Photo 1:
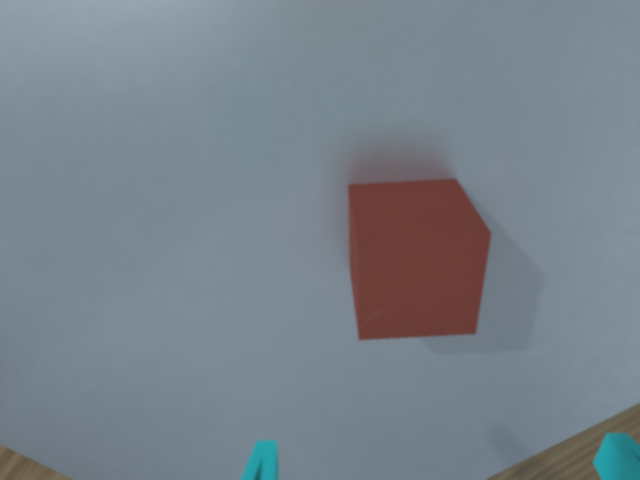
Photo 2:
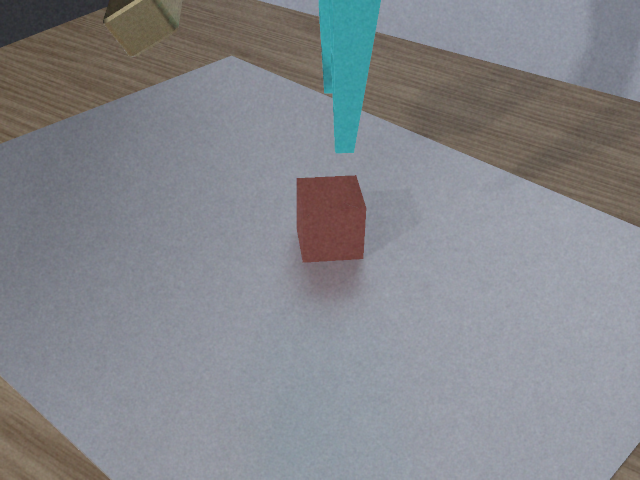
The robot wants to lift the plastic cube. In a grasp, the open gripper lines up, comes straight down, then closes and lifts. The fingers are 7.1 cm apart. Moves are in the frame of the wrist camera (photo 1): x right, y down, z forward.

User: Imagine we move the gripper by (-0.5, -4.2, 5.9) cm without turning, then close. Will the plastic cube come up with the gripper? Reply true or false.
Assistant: true

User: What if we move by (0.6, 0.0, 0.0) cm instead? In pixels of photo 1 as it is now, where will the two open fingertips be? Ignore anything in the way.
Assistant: (304, 455) and (626, 448)
